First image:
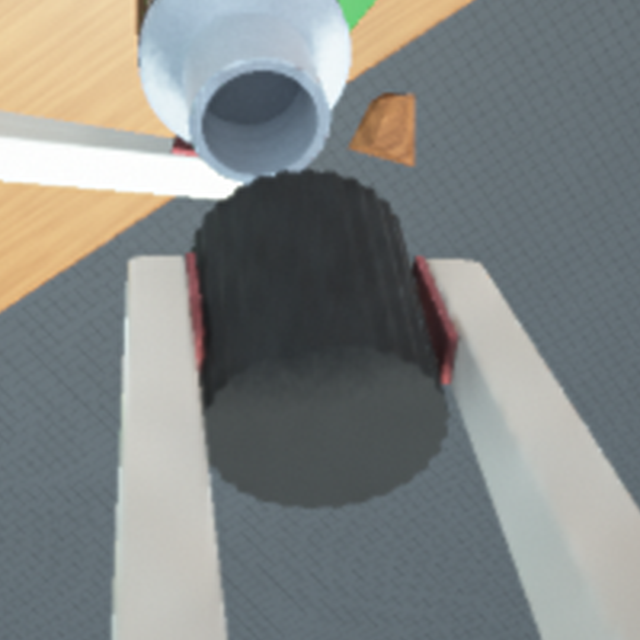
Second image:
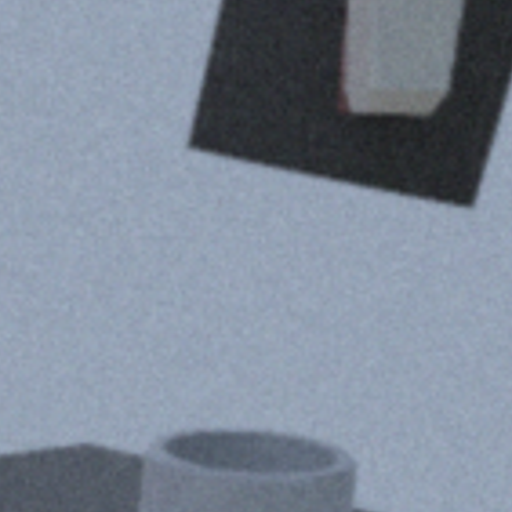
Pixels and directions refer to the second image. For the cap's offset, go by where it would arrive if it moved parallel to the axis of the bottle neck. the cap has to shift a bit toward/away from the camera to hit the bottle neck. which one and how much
toward, 3.8 mm
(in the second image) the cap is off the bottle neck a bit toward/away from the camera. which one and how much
away, 3.8 mm
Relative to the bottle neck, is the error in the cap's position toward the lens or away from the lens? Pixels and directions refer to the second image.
Away from the lens
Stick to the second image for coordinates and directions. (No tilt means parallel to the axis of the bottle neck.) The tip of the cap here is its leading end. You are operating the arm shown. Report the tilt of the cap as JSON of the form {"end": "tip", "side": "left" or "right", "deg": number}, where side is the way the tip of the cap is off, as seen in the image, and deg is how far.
{"end": "tip", "side": "left", "deg": 9}
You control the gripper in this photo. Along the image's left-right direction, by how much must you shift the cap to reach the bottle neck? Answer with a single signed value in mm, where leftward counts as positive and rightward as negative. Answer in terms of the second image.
+4.8 mm
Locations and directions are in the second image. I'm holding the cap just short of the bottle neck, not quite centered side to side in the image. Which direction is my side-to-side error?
Rightward.
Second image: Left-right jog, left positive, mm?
4.8 mm
